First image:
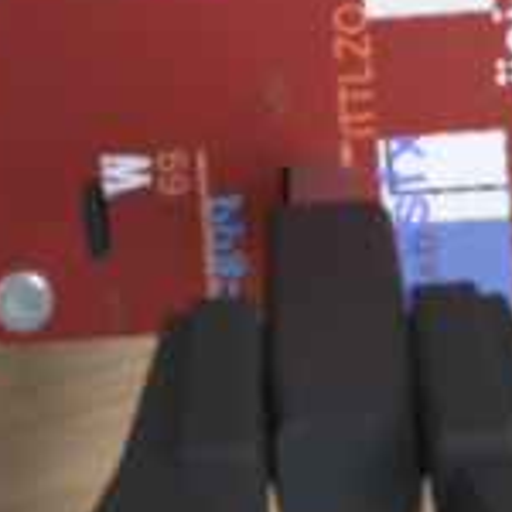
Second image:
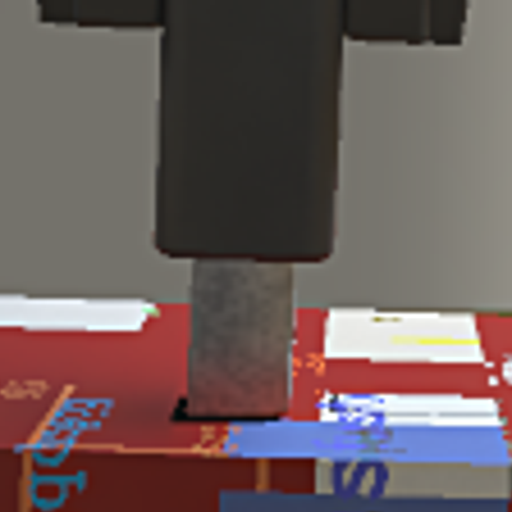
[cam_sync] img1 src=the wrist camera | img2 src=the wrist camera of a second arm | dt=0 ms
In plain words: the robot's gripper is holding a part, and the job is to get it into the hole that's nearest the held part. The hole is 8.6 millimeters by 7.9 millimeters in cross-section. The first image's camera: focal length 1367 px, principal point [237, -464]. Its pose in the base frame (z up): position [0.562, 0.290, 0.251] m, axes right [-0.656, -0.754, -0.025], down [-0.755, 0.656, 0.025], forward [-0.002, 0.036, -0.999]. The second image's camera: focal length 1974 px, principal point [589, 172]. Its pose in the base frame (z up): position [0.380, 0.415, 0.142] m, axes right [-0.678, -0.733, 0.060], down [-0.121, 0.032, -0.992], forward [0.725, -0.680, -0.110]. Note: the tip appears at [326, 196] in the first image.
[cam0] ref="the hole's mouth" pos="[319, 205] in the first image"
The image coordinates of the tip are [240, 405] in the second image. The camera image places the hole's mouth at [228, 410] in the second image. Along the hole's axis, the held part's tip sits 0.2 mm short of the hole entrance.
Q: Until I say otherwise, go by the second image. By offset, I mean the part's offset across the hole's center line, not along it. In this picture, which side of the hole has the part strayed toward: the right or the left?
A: It has strayed toward the right.

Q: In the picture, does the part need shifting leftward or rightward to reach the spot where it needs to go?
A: It needs shifting leftward.

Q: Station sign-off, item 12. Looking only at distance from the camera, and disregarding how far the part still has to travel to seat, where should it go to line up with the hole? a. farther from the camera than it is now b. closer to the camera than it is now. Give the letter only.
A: b

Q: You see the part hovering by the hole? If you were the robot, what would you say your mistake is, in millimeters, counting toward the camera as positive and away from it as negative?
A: -1 mm
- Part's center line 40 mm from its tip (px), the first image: [346, 460]
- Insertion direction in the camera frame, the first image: [0.03, -0.03, 1.00]
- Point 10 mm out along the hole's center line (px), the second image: [233, 278]
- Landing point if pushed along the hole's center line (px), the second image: [240, 407]
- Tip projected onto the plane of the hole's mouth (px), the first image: [326, 195]
